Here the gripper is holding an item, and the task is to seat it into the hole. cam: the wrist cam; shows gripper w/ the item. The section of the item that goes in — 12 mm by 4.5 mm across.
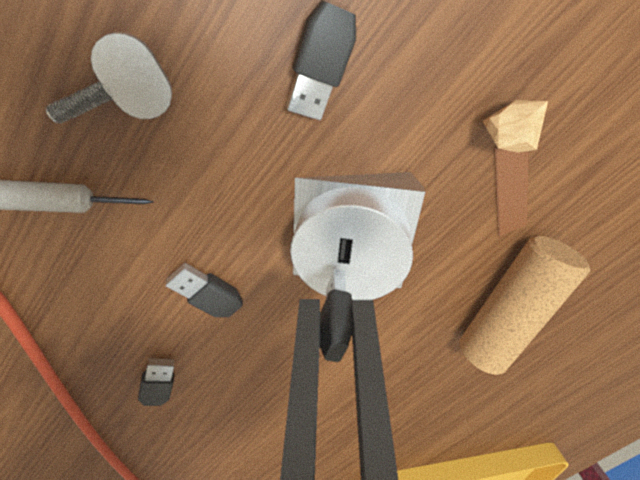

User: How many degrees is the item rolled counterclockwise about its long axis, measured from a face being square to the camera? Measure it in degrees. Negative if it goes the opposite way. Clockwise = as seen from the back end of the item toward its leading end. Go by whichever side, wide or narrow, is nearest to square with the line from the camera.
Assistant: -18

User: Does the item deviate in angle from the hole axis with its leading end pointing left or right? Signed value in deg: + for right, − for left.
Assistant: -6

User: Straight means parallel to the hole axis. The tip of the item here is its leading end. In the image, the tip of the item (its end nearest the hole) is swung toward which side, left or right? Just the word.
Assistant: left

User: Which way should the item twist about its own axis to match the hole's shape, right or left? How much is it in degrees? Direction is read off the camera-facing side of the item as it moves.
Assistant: 13° left

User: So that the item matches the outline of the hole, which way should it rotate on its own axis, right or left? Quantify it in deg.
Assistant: 13° left

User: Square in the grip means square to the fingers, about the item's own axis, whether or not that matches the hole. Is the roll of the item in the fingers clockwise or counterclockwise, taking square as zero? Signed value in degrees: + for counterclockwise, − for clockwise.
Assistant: -17

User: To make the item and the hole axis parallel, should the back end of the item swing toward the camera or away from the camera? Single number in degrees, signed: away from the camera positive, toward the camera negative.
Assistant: -3

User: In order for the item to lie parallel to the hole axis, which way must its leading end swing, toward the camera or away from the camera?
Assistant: away

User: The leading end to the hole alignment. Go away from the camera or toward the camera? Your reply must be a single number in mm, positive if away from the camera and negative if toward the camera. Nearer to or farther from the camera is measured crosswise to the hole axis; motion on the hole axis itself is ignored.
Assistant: -9.6

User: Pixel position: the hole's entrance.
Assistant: (345, 251)

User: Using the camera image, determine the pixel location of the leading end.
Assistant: (335, 279)

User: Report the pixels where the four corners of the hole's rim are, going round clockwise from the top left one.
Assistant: (339, 237), (353, 239), (349, 264), (337, 263)

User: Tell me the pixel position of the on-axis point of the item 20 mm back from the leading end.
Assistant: (335, 320)

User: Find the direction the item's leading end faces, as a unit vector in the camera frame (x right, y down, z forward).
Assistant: [0.02, -0.64, 0.77]

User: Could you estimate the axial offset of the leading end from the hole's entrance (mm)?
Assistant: 6.5

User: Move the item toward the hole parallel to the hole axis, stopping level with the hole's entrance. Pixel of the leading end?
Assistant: (336, 269)
